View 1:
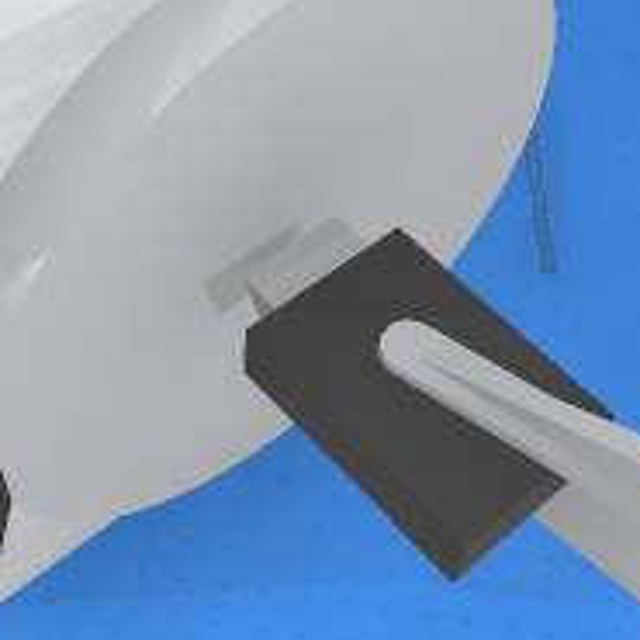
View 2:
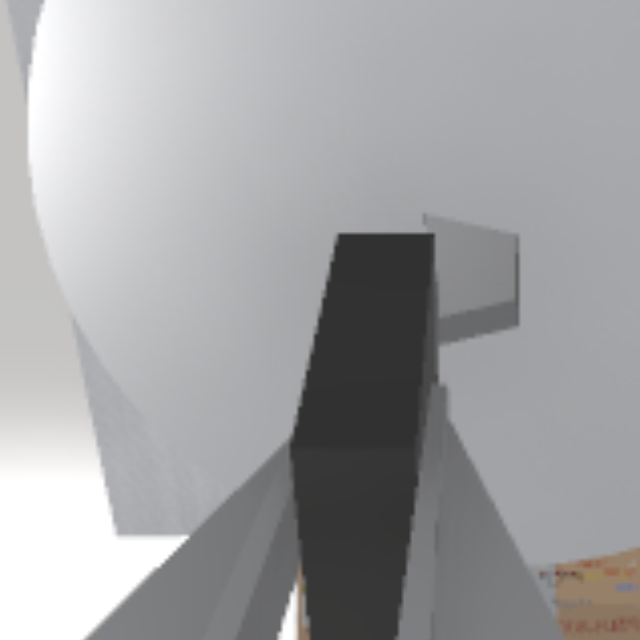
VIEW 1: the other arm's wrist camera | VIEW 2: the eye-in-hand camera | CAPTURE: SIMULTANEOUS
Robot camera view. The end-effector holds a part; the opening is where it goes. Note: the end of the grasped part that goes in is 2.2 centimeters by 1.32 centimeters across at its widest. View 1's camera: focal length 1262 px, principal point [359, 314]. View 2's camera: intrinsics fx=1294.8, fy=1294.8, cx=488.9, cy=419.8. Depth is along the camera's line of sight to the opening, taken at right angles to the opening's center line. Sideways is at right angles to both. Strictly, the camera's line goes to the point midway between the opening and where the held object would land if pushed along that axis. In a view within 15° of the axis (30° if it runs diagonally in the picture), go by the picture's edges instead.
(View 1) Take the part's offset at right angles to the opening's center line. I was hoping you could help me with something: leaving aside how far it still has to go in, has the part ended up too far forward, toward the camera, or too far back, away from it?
forward
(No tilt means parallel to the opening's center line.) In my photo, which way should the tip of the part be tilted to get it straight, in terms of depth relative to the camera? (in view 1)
Toward the camera
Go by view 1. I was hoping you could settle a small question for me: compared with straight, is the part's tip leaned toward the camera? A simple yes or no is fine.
No
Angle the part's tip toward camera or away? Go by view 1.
toward
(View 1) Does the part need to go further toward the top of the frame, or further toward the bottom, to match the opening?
Further toward the bottom
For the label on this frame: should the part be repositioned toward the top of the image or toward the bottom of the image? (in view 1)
Bottom
